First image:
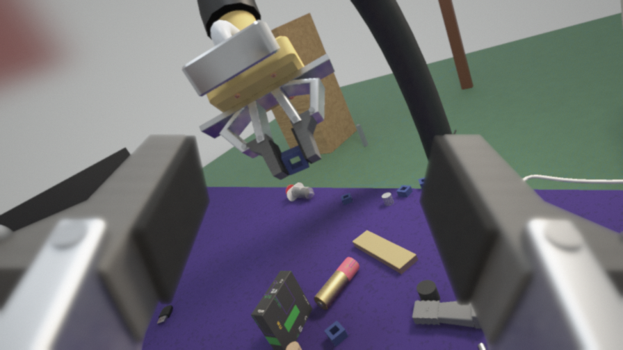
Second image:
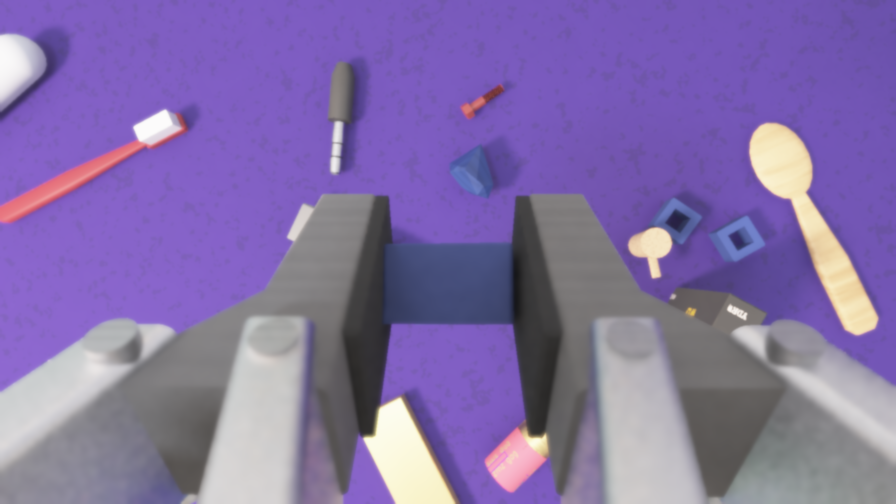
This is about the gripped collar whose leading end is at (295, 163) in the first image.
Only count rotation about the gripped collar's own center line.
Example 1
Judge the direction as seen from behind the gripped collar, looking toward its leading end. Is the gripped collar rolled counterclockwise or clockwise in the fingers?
Counterclockwise

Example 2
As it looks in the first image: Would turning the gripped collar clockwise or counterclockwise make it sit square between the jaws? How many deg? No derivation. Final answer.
Counterclockwise, 5 degrees

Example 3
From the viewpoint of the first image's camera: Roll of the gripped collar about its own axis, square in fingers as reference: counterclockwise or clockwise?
Clockwise

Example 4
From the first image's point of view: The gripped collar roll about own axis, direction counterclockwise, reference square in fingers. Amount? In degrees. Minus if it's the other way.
-5
